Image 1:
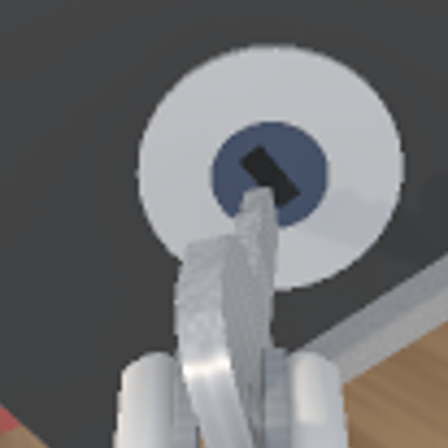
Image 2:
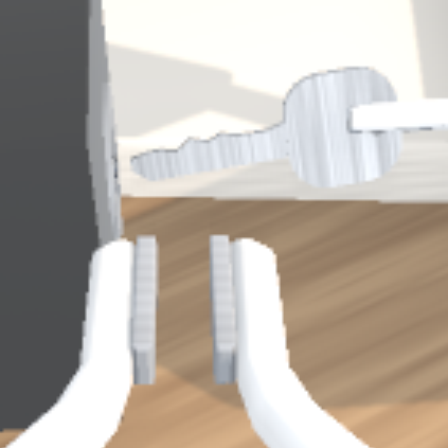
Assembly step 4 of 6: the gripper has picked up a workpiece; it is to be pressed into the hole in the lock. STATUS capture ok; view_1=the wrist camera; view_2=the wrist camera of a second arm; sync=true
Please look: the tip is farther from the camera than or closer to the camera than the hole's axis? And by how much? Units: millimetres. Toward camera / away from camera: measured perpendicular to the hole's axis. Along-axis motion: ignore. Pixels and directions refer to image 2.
1.1 mm closer
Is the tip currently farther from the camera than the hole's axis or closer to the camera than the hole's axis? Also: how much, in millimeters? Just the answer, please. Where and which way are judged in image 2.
1.1 mm closer
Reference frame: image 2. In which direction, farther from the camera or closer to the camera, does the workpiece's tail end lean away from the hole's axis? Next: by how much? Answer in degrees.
4.1 deg closer
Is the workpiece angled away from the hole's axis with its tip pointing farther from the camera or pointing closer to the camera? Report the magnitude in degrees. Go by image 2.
4.1 deg farther
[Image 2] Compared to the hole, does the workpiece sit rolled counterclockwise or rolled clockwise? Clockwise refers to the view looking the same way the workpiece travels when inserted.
clockwise
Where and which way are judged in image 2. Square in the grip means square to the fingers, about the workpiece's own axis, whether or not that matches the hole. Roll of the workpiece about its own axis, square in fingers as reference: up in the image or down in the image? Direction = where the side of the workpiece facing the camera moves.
down
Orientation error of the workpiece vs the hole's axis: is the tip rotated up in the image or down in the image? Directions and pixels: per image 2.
down
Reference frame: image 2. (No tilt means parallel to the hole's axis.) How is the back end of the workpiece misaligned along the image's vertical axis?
Tilted up
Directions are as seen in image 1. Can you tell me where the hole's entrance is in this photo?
[269, 177]
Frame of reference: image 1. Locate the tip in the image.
[260, 197]
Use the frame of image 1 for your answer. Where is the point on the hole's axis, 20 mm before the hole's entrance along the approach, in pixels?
[276, 272]
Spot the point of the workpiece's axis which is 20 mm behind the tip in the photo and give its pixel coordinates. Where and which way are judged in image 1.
[249, 276]
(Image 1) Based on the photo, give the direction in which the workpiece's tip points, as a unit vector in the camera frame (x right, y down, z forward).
[0.08, -0.53, 0.84]
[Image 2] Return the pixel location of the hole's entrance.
[115, 161]
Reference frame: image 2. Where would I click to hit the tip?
[131, 164]
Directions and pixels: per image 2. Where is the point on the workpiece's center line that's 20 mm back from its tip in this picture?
[239, 145]
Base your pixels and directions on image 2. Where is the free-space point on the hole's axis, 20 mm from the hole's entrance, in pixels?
[223, 153]
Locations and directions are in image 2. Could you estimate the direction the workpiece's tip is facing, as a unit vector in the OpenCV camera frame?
[-0.98, 0.16, 0.09]
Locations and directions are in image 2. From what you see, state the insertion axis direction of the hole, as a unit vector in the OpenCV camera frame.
[-1.00, 0.07, 0.00]
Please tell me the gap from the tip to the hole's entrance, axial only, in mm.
3.0
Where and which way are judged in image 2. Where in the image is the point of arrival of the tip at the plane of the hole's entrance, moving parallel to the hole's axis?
[115, 165]
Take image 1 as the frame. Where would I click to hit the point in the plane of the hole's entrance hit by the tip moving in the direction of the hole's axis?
[259, 184]
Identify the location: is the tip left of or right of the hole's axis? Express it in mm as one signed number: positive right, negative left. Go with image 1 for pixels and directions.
-1.1
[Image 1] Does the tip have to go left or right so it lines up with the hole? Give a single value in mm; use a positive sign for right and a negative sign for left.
1.1
